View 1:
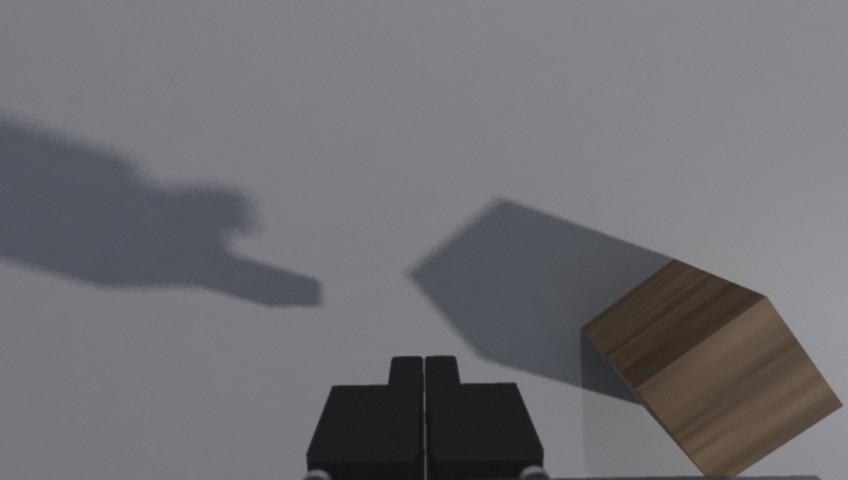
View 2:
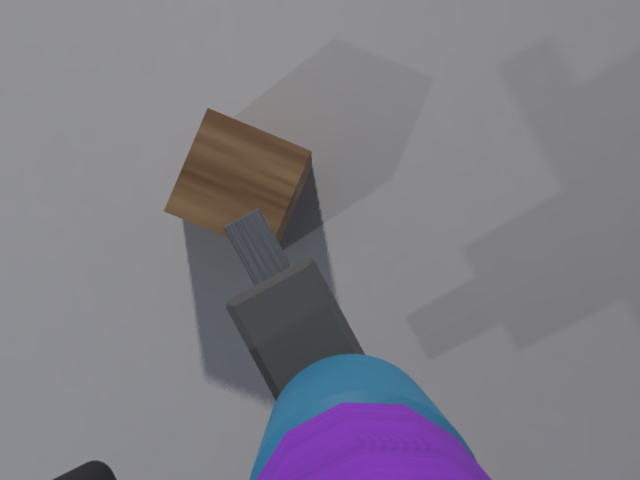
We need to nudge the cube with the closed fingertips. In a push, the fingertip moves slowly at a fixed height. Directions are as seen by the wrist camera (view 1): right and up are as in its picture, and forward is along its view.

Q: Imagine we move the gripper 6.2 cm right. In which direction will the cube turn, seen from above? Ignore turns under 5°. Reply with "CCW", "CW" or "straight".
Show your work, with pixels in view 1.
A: The push goes from (424, 370) to (641, 371).
In view 1, it goes mostly right.
The center of mass is at (693, 361). Projected to the push's height, it's at (710, 374).
The push's line passes through the center of mass.
Pushing right, through the center of mass, slides it with almost no turn.
Answer: straight
